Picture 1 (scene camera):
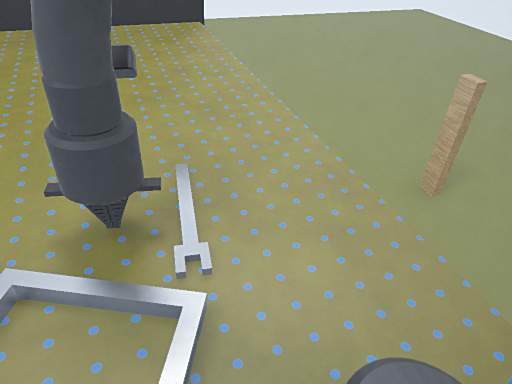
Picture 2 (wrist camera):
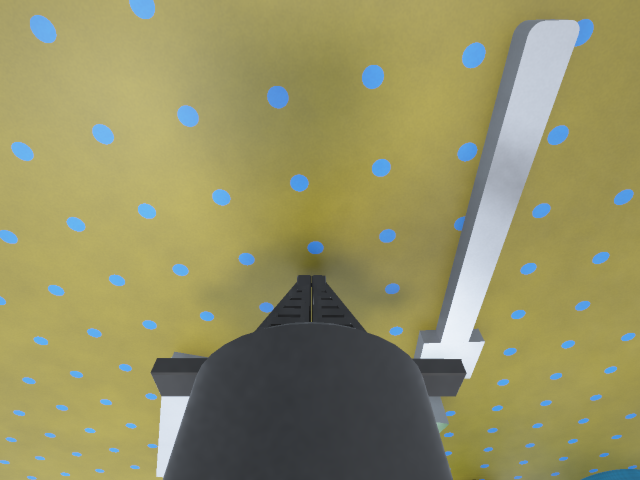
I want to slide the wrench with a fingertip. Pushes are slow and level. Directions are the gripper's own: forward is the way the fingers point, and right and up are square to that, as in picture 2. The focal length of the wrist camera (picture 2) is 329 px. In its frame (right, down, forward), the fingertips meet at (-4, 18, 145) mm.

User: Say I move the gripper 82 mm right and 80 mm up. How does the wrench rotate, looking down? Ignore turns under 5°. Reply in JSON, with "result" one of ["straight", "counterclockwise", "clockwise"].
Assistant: {"result": "clockwise"}

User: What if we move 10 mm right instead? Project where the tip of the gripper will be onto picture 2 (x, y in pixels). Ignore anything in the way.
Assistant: (334, 281)

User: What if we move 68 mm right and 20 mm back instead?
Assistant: (483, 316)
